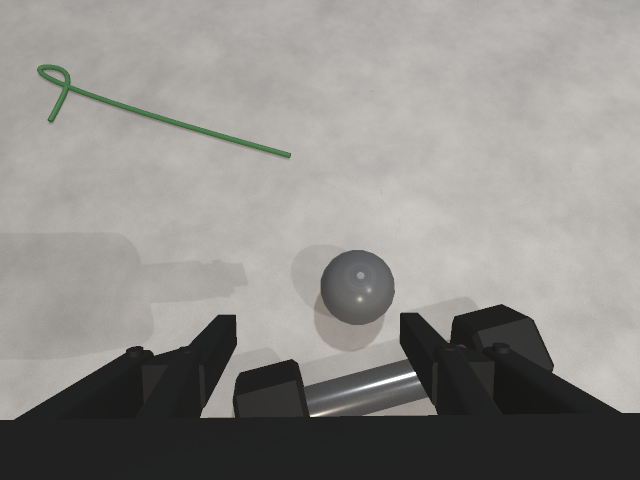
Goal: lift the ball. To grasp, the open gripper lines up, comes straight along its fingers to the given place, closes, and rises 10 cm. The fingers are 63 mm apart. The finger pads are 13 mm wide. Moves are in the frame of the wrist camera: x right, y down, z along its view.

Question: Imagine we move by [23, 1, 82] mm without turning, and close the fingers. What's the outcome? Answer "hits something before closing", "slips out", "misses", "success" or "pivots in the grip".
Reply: misses

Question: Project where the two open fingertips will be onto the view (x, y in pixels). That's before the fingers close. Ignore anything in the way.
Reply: [304, 302] and [412, 301]

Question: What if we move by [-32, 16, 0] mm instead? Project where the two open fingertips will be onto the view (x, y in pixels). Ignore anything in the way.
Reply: [154, 371] and [317, 369]

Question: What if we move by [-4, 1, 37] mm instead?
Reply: [243, 316] and [375, 314]

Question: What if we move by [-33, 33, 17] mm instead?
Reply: [166, 399] and [314, 397]

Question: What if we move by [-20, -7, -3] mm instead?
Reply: [181, 313] and [347, 311]

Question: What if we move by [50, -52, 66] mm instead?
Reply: [353, 207] and [469, 206]

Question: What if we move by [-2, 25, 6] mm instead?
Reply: [234, 390] and [391, 388]

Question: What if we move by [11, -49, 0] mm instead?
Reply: [264, 203] and [428, 201]
